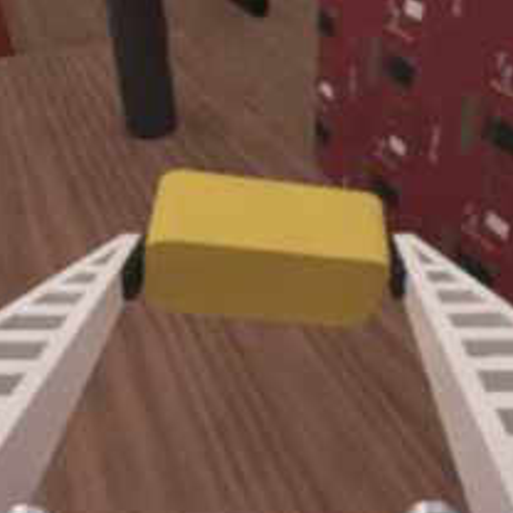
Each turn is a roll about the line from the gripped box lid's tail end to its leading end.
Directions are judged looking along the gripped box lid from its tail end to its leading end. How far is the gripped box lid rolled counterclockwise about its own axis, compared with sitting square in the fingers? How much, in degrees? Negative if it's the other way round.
-10
